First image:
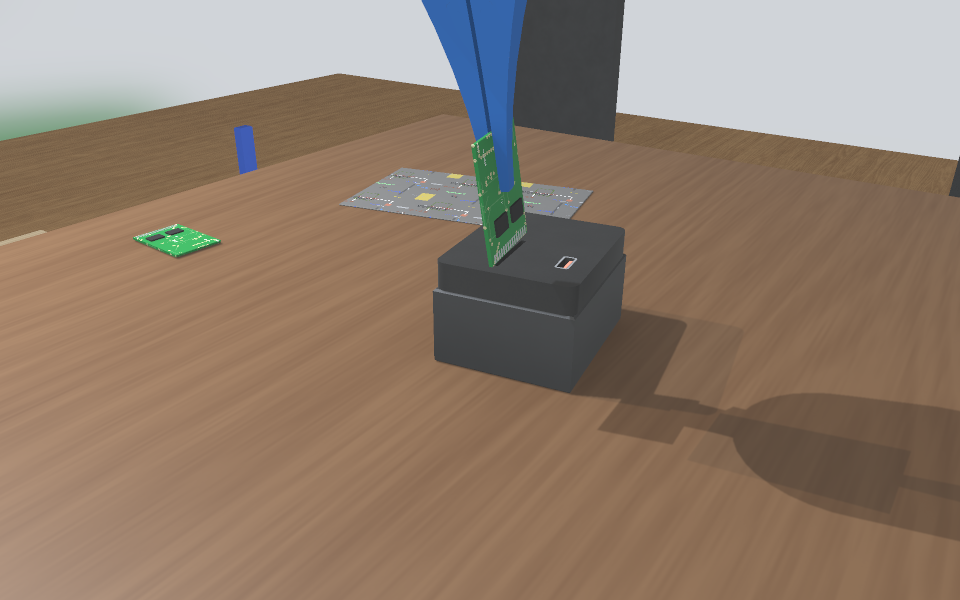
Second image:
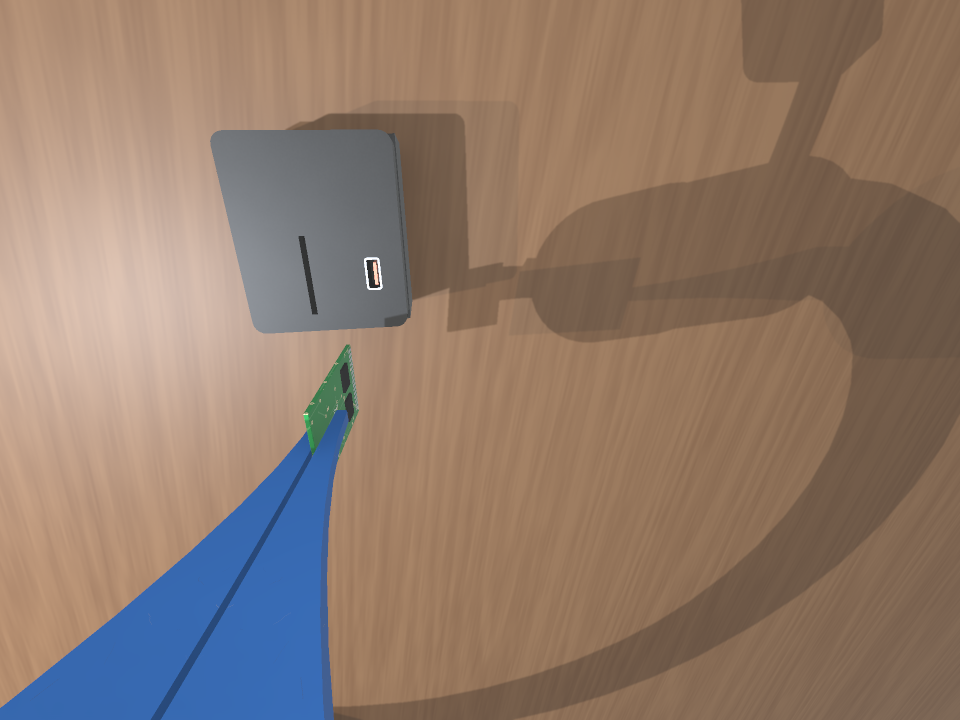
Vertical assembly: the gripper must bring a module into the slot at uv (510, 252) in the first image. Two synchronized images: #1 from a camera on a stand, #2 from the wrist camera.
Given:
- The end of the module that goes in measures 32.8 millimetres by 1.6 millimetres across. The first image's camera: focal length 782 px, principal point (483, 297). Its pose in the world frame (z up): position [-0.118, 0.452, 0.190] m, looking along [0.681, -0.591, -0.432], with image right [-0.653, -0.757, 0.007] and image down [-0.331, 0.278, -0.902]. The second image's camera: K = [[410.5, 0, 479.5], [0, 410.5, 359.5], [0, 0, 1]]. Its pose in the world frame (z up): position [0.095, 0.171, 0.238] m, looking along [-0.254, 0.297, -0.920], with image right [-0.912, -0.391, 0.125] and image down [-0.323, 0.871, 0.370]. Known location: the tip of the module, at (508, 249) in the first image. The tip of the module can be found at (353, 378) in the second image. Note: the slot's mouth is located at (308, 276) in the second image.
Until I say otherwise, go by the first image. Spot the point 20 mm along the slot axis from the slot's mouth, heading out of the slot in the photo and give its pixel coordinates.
(511, 211)

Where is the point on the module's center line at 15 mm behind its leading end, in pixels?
(504, 214)

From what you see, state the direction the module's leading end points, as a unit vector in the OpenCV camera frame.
[0.14, 0.87, 0.47]

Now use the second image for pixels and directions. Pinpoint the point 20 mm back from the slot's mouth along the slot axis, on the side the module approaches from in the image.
(295, 286)

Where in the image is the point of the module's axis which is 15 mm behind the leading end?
(343, 397)

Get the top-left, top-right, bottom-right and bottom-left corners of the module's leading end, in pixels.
(346, 344), (350, 344), (359, 410), (355, 410)

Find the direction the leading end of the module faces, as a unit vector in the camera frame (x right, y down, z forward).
[-0.02, -0.47, 0.88]

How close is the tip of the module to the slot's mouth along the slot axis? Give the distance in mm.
20 mm

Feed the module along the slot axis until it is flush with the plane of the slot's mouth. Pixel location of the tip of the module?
(359, 361)

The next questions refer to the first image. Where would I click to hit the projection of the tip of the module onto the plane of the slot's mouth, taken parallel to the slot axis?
(507, 293)

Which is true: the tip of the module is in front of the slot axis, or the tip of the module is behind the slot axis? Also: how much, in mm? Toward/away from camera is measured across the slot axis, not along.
44 mm in front

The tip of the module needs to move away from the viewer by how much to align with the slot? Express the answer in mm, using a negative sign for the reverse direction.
44

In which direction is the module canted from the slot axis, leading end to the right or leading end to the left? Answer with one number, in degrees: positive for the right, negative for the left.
8.1

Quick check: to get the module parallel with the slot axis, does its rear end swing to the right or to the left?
Right

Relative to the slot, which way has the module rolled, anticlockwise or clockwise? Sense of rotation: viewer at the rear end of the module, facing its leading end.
Clockwise

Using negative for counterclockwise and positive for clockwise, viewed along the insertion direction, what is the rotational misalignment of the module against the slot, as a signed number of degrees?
+2.3°

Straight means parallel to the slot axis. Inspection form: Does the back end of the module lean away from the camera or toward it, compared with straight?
The back end leans 3.1° toward the camera.

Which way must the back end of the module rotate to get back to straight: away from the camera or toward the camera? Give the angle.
Away from the camera, 3.1°
